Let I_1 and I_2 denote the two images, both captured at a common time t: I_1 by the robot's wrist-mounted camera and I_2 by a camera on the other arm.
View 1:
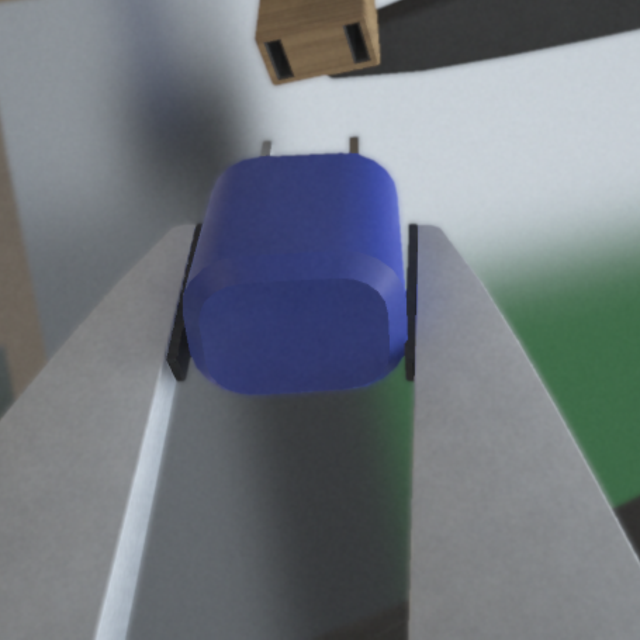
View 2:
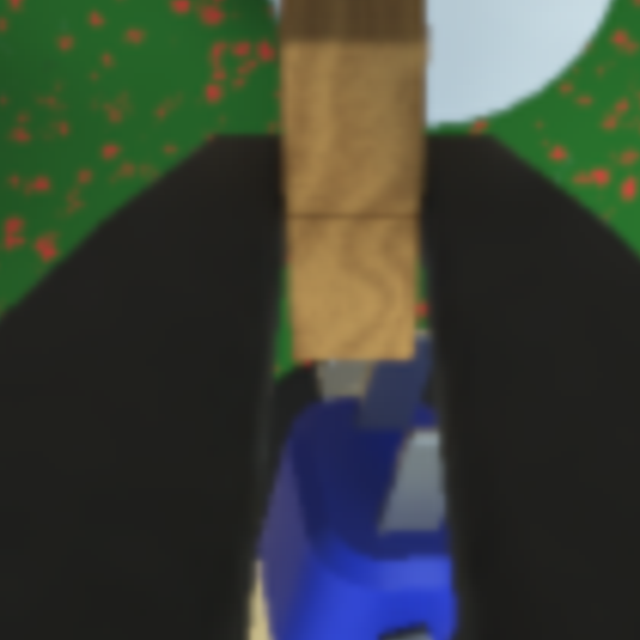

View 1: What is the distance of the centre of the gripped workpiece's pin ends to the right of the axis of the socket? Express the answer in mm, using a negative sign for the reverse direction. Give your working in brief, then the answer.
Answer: Tip at (312, 155), socket at (318, 51)
Gap along the axis ≈ 16.6 mm
Pushed straight in, it lands at (314, 89)
Its miss has a component of 2.7 px to the left
Scale that way ≈ 6.26 px/mm
Offset = 2.7 / 6.26 = 0.4 mm
Final answer: -0.4

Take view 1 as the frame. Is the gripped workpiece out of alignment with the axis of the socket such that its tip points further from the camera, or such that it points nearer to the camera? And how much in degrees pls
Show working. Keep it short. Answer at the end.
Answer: Tip at (312, 155)
30 mm back along its center line: (301, 276)
If it were straight, that would be at (308, 312)
The difference has a component of 32.2 px nearer to the camera
At about 5.44 px/mm, that's 32.2 / 5.44 = 5.9 mm
Its tail end leans asin(5.9 / 30) = 11° that way, so its tip points further from the camera
Final answer: 11° further

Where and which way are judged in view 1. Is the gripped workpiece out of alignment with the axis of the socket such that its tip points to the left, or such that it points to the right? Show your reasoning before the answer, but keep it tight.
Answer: Tip at (312, 155)
30 mm back along its center line: (301, 276)
If it were straight, that would be at (308, 312)
The difference has a component of 7.4 px to the left
At about 8.26 px/mm, that's 7.4 / 8.26 = 0.9 mm
Its tail end leans asin(0.9 / 30) = 2° that way, so its tip points to the right
Final answer: Right

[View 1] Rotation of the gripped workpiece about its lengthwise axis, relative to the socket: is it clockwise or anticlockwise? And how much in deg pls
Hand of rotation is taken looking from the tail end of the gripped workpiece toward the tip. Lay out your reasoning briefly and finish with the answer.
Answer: Across its tip, its midline runs from (264, 157) to (360, 153)
Matched to the socket, that would run from (266, 165) to (358, 144)
So it's rolled about 11° clockwise
Final answer: 11° clockwise

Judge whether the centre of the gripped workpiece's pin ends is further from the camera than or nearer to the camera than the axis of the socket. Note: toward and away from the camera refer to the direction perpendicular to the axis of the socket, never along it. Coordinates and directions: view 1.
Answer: Further

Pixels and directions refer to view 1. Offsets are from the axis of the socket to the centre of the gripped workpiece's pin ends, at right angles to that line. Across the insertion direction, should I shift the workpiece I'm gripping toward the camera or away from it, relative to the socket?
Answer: I should shift it toward the camera.
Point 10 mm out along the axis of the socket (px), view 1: (317, 89)
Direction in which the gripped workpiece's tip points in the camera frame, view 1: [-0.08, -0.46, 0.88]
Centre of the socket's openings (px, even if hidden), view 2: (353, 282)
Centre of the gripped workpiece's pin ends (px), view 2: (425, 379)
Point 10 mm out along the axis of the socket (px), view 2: (353, 356)
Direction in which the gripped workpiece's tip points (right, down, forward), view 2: [0.20, -0.74, -0.64]
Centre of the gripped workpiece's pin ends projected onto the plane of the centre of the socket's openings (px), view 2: (432, 261)
